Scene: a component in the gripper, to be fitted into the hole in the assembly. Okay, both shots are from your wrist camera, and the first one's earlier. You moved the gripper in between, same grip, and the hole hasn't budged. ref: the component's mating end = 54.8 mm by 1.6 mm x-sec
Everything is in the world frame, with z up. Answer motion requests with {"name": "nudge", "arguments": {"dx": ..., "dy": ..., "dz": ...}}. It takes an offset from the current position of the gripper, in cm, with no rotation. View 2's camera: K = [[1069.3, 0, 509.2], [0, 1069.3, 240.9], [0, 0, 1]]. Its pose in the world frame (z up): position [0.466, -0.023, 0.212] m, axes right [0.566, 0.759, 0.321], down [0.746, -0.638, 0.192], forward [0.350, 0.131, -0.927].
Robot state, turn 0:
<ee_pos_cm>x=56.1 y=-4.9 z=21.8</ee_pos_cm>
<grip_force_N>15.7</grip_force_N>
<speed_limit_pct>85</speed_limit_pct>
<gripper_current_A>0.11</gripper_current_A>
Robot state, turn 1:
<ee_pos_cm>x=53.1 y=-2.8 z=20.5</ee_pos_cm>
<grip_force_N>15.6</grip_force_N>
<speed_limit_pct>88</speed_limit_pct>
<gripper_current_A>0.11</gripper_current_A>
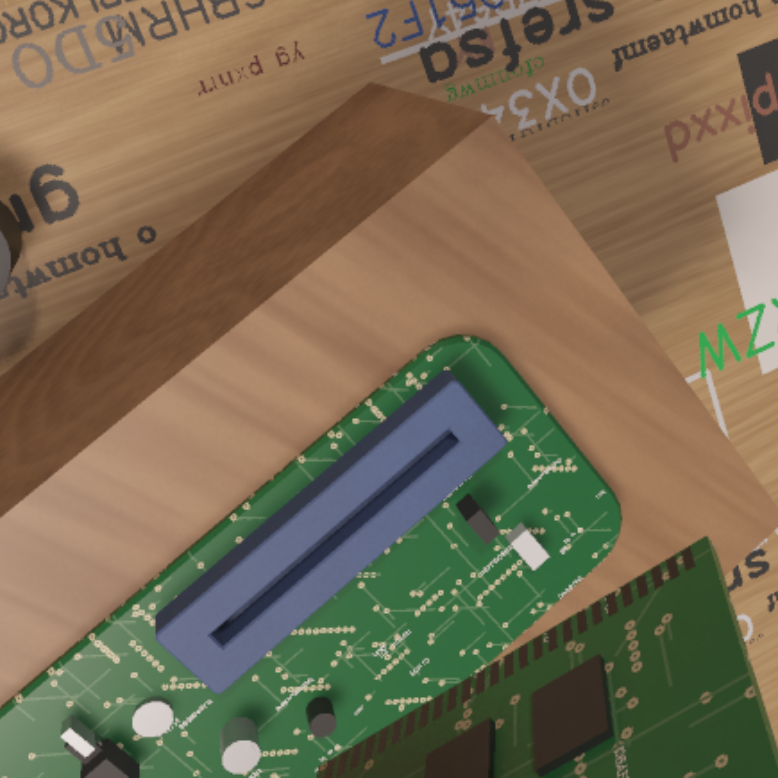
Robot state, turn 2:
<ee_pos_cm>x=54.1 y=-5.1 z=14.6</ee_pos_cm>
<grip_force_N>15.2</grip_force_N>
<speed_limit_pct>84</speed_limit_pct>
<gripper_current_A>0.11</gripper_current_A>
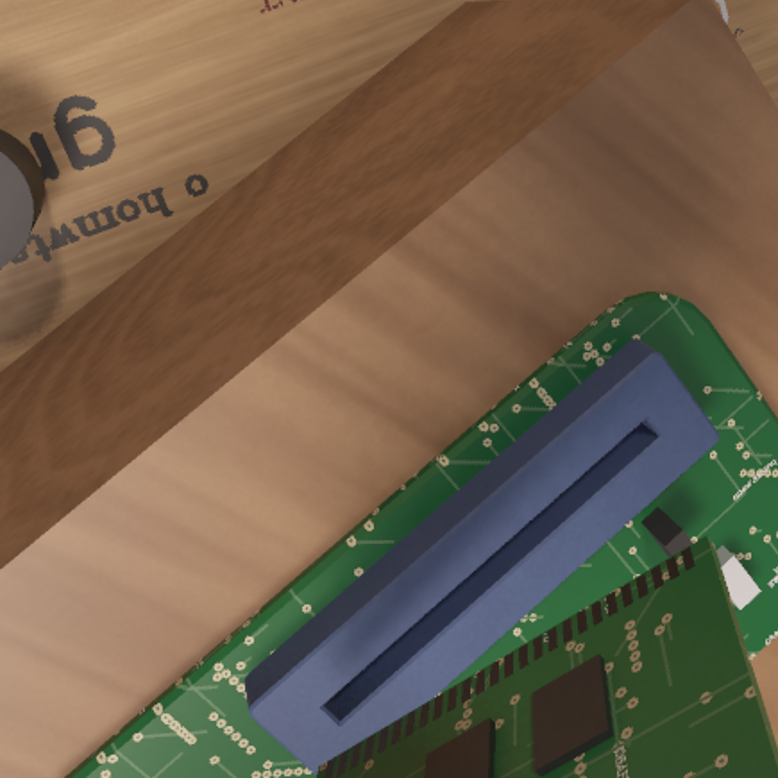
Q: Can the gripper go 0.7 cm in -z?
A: {"name": "nudge", "arguments": {"dx": 0.0, "dy": 0.0, "dz": -0.7}}
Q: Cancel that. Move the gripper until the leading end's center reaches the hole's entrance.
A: {"name": "nudge", "arguments": {"dx": 0.3, "dy": 0.4, "dz": -2.0}}
